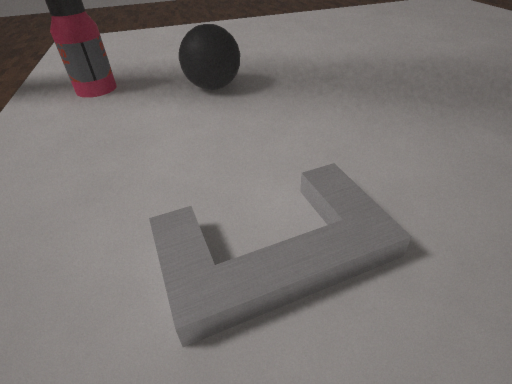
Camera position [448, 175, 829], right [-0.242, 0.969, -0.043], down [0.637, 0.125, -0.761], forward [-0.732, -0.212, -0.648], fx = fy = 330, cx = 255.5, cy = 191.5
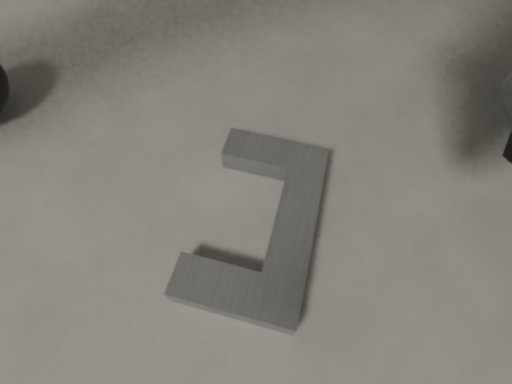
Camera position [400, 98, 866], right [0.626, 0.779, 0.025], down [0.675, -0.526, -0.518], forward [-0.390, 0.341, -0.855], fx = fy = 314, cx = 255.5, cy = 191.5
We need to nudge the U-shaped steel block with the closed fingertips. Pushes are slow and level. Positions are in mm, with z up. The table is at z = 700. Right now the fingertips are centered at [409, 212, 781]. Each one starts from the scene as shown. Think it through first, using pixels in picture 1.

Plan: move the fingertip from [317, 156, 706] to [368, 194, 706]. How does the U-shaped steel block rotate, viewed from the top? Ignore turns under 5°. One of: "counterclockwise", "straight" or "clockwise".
Center of mass: [279, 246]
Path: [289, 206] to [360, 302]
Looking along the push, its line passes 18 mm left of the center of mass.
Pushing on the left turns it clockwise.
Answer: clockwise

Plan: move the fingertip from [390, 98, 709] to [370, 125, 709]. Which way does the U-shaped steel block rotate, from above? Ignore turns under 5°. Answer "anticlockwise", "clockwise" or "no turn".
Center of mass: [279, 246]
Path: [122, 302] to [200, 274]
The line of the push goes through the center of mass.
That leaves almost no lever to turn it.
Answer: no turn
